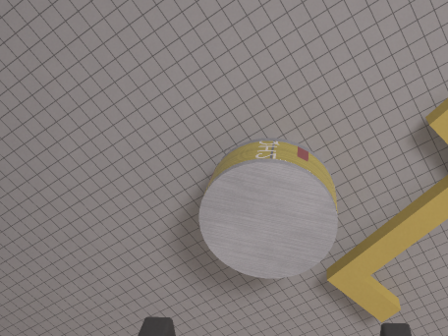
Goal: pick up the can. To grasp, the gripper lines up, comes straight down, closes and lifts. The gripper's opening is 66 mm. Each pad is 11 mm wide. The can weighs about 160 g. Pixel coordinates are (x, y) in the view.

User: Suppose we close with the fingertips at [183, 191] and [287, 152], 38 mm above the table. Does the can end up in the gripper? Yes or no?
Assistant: No
